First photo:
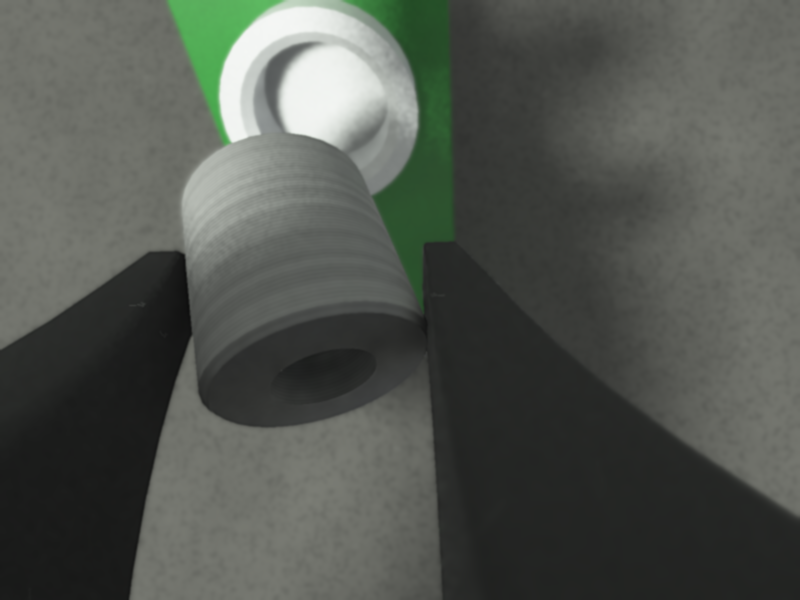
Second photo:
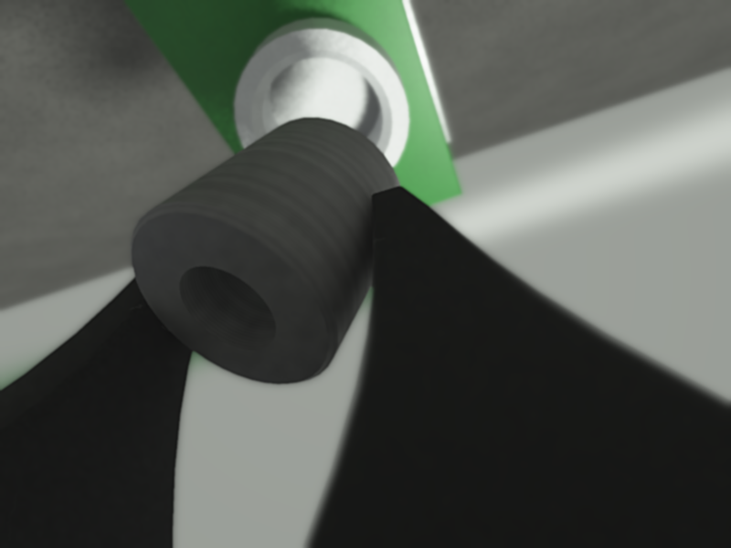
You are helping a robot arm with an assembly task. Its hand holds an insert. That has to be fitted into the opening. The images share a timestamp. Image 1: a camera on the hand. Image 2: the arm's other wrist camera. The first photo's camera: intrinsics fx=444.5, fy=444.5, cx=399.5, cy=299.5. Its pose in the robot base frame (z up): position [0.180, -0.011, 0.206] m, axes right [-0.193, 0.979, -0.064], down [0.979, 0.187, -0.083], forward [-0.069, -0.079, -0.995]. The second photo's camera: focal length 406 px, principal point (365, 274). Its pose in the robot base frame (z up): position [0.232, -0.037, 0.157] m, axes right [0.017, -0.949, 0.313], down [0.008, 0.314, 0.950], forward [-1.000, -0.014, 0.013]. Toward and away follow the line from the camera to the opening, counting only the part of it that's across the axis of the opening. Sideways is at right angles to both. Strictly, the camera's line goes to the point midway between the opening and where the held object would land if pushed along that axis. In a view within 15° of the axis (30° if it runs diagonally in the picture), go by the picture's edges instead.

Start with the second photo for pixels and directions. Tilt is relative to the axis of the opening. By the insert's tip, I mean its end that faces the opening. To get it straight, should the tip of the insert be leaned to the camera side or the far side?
Lean it 2.0° to the camera side.

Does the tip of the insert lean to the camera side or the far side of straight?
It leans to the far side, by 2.0°.

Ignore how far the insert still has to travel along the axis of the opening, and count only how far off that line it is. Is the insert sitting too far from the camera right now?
No

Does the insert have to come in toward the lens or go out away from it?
out

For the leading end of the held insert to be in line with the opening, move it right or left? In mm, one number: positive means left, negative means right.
+2

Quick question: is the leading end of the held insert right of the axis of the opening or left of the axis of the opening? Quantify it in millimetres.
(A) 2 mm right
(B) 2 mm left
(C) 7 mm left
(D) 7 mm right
A

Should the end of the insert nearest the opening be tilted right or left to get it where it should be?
left

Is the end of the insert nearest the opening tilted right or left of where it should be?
right

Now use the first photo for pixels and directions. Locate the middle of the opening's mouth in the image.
(321, 121)

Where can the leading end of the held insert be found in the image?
(280, 212)

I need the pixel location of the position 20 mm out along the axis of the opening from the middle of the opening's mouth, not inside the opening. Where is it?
(307, 171)

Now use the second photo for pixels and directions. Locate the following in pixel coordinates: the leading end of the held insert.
(325, 199)

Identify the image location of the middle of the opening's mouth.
(322, 126)

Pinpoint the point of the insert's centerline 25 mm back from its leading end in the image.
(238, 297)

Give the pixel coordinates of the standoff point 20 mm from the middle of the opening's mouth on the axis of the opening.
(316, 174)

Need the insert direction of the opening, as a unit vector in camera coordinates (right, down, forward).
[-0.02, -0.69, 0.72]

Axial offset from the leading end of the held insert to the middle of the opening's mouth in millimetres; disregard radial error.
31 mm

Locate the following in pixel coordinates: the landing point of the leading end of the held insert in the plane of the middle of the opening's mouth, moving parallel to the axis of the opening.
(332, 119)

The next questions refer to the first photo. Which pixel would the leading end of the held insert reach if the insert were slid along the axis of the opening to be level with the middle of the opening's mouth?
(307, 125)

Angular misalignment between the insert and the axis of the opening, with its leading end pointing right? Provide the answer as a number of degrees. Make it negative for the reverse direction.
-20.8

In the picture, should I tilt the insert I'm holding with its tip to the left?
No
